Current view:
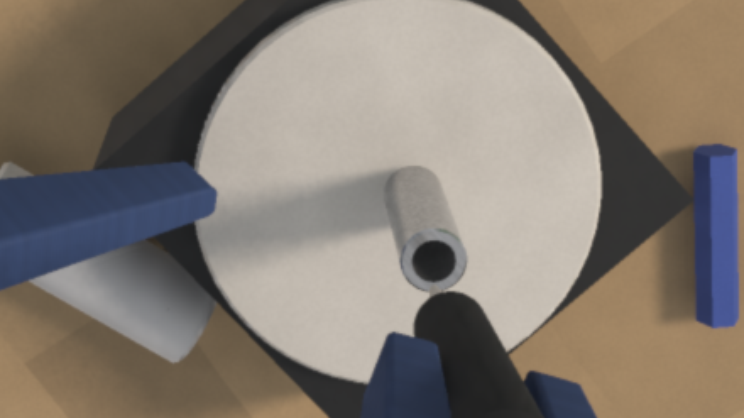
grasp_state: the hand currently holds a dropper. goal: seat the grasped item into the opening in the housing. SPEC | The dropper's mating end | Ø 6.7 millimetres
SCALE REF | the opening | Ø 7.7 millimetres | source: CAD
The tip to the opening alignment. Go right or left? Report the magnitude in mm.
right, 1.4 mm
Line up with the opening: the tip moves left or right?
right
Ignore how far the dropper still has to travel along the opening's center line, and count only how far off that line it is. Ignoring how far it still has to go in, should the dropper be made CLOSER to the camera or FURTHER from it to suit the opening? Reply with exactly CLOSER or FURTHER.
CLOSER
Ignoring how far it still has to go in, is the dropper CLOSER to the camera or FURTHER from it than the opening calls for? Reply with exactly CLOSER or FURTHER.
FURTHER
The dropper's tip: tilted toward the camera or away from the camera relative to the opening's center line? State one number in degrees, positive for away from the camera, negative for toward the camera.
+12
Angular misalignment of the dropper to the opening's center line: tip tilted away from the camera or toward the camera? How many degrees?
away, 12°
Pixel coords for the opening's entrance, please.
(434, 261)
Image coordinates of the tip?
(433, 289)
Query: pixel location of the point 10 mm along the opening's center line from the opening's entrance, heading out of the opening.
(441, 284)
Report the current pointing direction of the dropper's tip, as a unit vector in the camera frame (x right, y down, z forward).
[0.00, 0.03, 1.00]
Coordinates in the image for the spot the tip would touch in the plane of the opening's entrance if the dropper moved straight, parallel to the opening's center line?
(429, 273)
